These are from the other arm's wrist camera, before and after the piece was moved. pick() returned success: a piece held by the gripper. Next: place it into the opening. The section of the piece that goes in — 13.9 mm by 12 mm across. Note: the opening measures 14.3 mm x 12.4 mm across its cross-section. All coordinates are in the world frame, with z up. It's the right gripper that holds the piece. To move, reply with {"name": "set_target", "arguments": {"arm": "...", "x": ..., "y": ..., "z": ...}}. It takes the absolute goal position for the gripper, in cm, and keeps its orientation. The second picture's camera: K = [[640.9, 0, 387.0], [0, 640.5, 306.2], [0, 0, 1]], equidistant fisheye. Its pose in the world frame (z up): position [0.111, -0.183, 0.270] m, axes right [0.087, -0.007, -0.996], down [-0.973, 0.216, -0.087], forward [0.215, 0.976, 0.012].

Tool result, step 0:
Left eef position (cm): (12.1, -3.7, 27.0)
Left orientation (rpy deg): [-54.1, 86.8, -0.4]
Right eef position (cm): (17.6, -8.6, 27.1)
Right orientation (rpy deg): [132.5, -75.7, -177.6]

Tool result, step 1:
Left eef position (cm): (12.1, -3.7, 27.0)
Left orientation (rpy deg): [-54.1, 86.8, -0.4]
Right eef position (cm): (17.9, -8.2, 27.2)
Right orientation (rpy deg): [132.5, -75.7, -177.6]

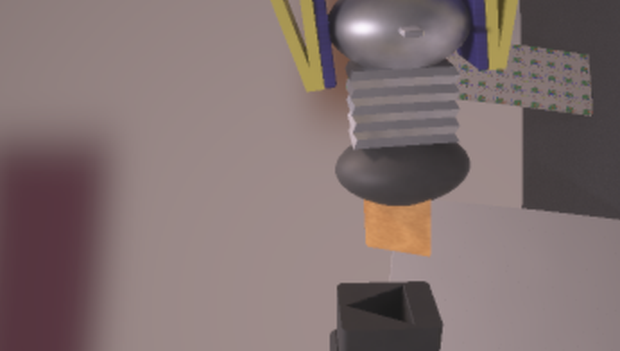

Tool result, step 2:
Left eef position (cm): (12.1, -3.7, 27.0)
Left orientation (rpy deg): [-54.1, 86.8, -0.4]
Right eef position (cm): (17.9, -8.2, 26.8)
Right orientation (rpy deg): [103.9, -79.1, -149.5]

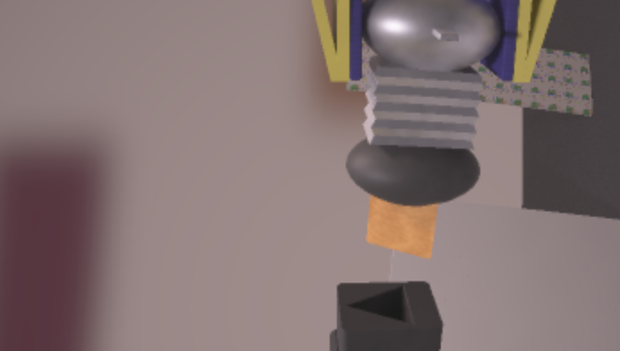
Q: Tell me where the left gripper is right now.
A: (12.1, -3.7, 27.0)

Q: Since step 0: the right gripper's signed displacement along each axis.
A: (0.3, 0.4, -0.3)

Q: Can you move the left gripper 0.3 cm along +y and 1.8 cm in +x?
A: {"name": "set_target", "arguments": {"arm": "left", "x": 13.9, "y": -3.4, "z": 27.0}}

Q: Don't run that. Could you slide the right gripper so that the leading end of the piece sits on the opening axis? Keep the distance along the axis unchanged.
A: {"name": "set_target", "arguments": {"arm": "right", "x": 17.4, "y": -8.7, "z": 27.1}}
